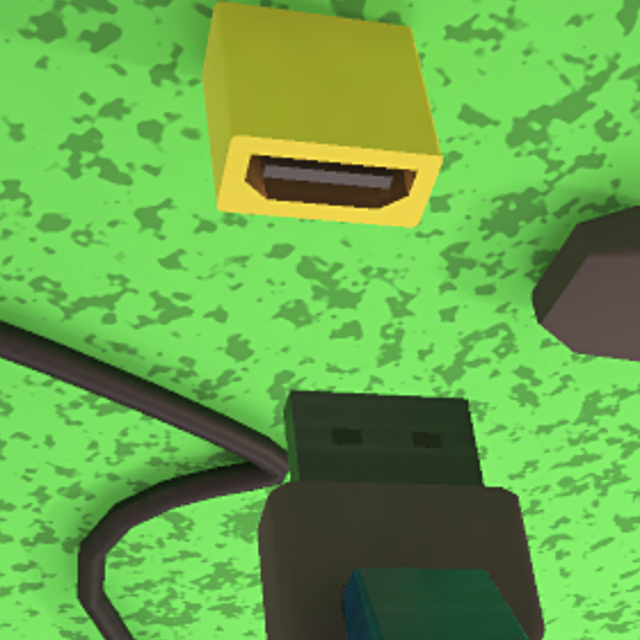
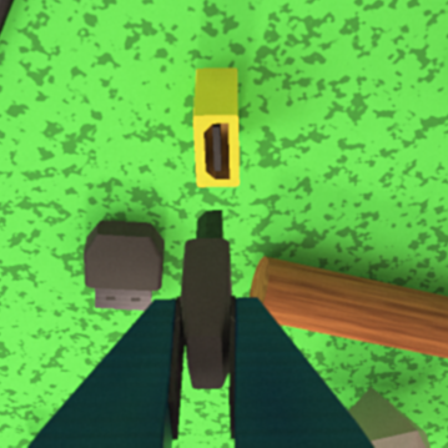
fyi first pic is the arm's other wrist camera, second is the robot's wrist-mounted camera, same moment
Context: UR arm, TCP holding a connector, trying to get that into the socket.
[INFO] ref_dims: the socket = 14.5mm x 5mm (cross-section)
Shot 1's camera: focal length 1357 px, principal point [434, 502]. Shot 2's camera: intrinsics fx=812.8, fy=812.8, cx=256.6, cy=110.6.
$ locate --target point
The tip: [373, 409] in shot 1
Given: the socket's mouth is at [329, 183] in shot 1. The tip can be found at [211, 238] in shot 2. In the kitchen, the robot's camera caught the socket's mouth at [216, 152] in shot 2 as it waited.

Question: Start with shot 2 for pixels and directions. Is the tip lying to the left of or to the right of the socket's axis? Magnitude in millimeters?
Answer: 1 mm left
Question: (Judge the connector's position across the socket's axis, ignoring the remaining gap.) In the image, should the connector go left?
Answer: No
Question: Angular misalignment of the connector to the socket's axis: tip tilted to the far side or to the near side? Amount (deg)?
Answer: 1 degree to the far side
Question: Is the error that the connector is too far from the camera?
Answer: Yes
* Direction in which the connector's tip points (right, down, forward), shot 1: [-0.14, -0.85, 0.51]
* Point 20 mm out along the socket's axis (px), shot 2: [215, 223]
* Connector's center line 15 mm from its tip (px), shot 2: [208, 304]
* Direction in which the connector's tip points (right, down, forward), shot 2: [-0.02, -0.58, 0.82]
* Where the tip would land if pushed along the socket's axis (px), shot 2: [213, 154]
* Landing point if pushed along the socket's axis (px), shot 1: [335, 190]
